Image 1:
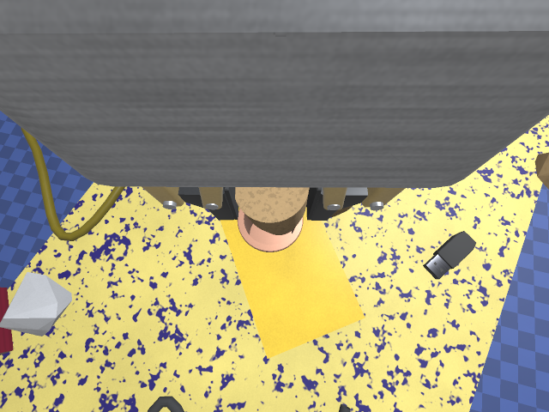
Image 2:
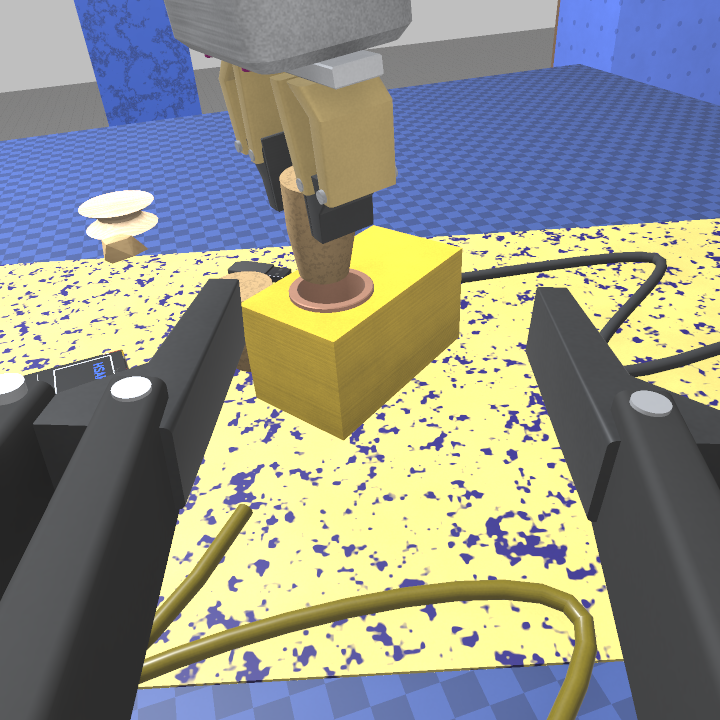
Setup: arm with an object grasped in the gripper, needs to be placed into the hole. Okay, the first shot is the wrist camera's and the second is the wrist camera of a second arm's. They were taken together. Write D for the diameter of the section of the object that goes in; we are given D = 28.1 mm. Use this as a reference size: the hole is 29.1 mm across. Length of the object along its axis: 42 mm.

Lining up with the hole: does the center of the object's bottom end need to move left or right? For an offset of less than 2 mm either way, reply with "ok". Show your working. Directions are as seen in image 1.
Leading end at x=279, y=215, hole at x=270, y=218
Gap along the axis ≈ 5.7 mm
Pushed straight in, it lands at x=279, y=218
Its miss has a component of 8.8 px right
Scale that way ≈ 1.82 px/mm
Offset = 8.8 / 1.82 = 4.8 mm
Final answer: left
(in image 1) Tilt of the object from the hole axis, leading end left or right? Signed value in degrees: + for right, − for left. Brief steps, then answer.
Leading end at x=279, y=215
30 mm back along its center line: x=273, y=196
If it were straight, that would be at x=280, y=196
The difference has a component of 6.9 px left
At about 2.32 px/mm, that's 6.9 / 2.32 = 3.0 mm
Its back end leans asin(3.0 / 30) = 6° that way, so its leading end points right
Final answer: 6
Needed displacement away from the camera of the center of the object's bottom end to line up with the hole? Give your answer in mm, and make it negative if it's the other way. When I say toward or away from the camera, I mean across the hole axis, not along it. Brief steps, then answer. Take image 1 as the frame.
Image 1: leading end at x=279, y=215, hole at x=270, y=218
Image 2: leading end at x=324, y=270, hole at x=331, y=286
Let g be the gap along the axis, d the offset away from image 1's camera, and s the offset to the right in image 1
s ≈ 4.8 mm
In image 1 it looks 1.5 mm out along the axis: 0.26 g + 0.96 d - 0.06 s = 1.5
In image 2 it looks 7.0 mm out along the axis: 0.88 g - 0.2 d + 0.43 s = 7.0
Solving: g = 5.7 mm, d = 0.3 mm
Final answer: -0.3
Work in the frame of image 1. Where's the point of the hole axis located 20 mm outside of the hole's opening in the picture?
x=269, y=207
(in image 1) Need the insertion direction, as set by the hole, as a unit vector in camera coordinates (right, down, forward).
[0.02, 0.30, 0.95]
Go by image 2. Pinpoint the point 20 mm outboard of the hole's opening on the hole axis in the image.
x=326, y=243
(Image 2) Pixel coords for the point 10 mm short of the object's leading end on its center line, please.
x=322, y=249
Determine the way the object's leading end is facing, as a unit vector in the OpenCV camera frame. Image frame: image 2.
[0.01, 0.76, 0.65]
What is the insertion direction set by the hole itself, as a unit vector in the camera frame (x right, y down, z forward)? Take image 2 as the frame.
[0.06, 0.81, 0.58]
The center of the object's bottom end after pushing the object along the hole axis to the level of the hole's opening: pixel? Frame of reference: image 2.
x=325, y=282
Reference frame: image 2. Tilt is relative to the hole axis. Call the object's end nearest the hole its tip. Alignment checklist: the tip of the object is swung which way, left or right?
left
